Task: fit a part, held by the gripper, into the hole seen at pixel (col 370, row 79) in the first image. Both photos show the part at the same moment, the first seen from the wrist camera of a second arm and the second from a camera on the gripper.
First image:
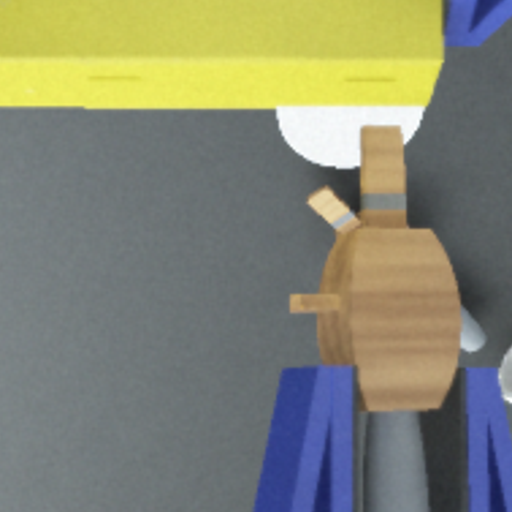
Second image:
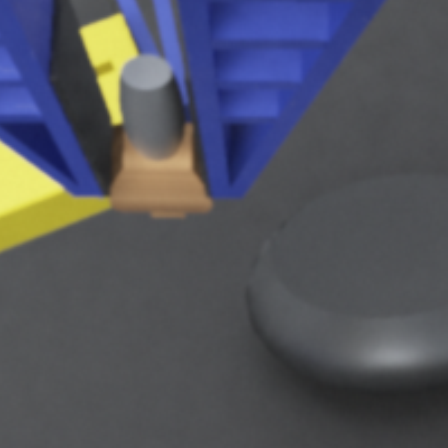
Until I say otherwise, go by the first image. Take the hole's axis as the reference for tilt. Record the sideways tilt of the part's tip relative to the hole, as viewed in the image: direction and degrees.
Left, 2°
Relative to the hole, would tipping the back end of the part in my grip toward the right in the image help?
No
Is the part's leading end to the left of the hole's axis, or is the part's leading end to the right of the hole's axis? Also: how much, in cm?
0.1 cm right
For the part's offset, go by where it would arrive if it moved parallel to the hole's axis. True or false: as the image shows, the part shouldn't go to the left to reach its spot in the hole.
False
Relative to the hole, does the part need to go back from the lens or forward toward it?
Forward toward the lens, 23 mm.
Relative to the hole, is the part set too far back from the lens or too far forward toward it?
Too far back from the lens, 23 mm.
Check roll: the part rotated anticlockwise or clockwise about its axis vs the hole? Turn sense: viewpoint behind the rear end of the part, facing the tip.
clockwise
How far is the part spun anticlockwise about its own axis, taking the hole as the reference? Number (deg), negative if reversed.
-23
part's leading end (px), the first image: (380, 126)
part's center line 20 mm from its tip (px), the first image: (388, 323)
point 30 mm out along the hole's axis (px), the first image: (371, 424)
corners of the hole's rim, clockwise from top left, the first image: (343, 77), (397, 77), (396, 81), (343, 81)
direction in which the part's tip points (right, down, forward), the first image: [-0.04, -0.97, 0.23]
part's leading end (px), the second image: (168, 213)
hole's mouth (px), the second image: (97, 71)
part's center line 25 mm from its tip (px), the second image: (159, 155)
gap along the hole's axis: 0.0 cm
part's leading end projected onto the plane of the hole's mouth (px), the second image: (168, 213)
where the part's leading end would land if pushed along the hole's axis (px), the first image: (380, 123)
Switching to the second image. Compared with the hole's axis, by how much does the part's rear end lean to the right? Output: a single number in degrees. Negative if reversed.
+2
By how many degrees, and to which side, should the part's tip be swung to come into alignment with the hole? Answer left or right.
2 degrees, right
